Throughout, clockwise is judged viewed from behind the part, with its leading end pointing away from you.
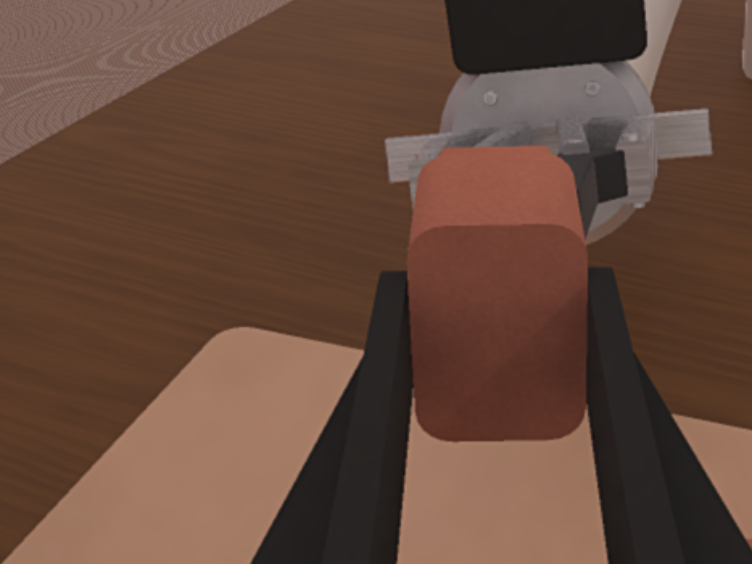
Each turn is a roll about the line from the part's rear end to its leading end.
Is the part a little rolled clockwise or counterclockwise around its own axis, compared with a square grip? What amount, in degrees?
0 deg
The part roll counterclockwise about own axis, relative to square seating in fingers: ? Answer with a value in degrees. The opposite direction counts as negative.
0
